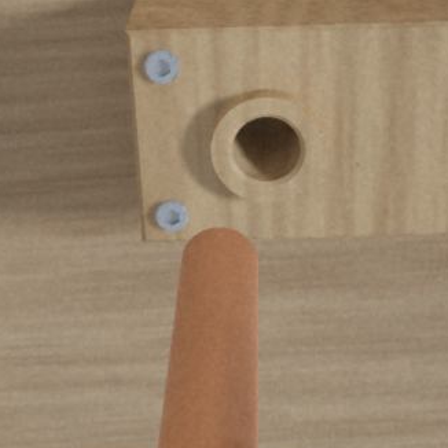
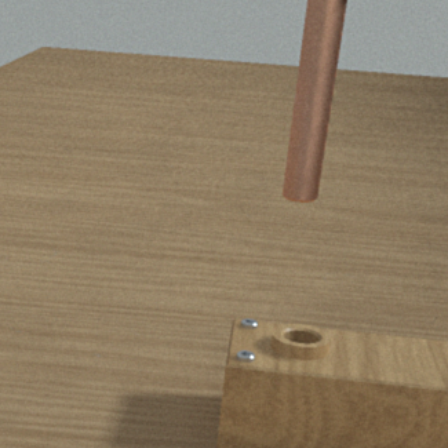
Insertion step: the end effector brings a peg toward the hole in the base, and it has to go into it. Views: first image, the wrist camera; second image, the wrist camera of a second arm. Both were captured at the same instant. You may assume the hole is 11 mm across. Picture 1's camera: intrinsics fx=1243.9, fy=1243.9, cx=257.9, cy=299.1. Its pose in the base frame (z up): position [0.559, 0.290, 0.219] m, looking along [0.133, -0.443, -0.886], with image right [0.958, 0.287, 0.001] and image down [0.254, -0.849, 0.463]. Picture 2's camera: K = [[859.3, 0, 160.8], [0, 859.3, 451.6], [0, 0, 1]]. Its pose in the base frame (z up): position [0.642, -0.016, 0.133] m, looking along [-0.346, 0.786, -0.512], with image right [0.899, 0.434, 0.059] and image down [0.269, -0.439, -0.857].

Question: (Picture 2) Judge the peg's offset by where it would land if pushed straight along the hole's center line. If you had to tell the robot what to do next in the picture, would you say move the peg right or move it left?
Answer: I'd say move it right.
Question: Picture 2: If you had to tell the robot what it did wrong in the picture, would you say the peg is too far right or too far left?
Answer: I'd say it's too far left.
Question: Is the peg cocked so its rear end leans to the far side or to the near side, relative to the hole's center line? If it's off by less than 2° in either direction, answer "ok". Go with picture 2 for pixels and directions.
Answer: ok
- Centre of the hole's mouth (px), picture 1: [266, 151]
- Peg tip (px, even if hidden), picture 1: [220, 259]
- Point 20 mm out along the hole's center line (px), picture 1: [267, 200]
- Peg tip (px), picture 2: [299, 198]
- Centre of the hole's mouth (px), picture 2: [301, 335]
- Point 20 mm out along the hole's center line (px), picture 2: [311, 271]
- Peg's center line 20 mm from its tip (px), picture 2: [310, 123]
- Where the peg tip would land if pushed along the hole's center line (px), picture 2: [280, 332]
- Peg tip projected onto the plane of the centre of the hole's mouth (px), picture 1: [226, 149]
